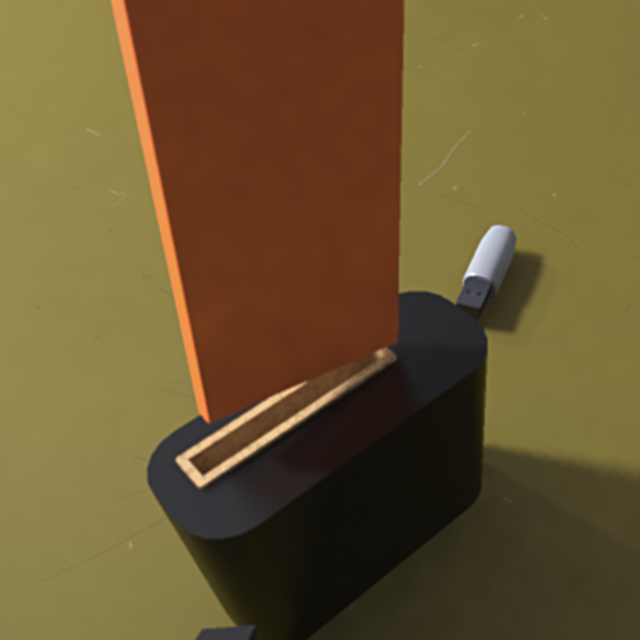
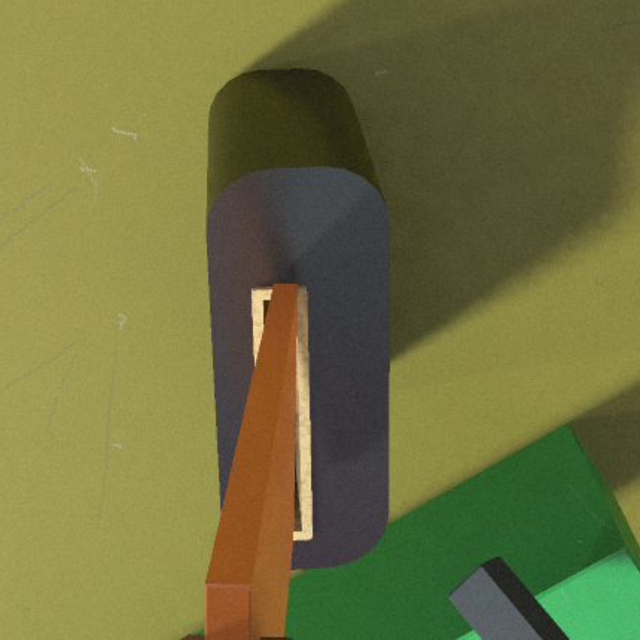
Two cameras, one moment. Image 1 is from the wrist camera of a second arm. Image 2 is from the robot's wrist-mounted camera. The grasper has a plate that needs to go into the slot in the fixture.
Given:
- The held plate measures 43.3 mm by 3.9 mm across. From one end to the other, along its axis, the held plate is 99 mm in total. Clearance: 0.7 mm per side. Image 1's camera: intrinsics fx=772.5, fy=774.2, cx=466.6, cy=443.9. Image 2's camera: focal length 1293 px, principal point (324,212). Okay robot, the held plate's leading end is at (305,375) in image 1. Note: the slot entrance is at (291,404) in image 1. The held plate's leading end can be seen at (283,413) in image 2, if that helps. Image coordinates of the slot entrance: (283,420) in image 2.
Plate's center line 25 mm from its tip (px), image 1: (295,264)
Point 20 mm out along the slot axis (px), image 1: (271,336)
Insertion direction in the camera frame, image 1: [-0.01, 0.58, 0.82]
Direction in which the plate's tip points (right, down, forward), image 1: [-0.08, 0.72, 0.69]
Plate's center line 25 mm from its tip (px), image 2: (274,475)
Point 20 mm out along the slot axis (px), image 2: (289,489)
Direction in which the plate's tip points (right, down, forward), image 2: [0.02, -0.20, 0.98]
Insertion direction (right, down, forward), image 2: [-0.08, -0.37, 0.92]
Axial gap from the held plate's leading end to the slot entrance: 5.3 mm
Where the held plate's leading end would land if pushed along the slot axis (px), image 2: (282,396)
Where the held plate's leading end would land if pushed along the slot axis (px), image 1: (309,392)

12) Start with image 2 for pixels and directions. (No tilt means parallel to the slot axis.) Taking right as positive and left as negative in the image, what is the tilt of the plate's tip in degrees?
5°

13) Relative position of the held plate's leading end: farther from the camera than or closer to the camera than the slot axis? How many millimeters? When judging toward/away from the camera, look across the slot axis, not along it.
4.5 mm closer

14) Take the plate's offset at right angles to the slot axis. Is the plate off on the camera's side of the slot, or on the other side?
the camera's side

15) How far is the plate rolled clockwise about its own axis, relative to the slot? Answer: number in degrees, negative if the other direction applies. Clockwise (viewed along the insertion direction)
+2

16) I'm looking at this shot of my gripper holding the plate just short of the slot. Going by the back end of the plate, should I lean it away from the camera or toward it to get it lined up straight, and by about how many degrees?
Away from the camera, 11°

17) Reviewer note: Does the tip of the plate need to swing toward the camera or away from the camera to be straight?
The tip needs to swing 11° toward the camera.

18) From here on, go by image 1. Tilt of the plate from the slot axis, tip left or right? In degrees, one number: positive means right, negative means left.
-7
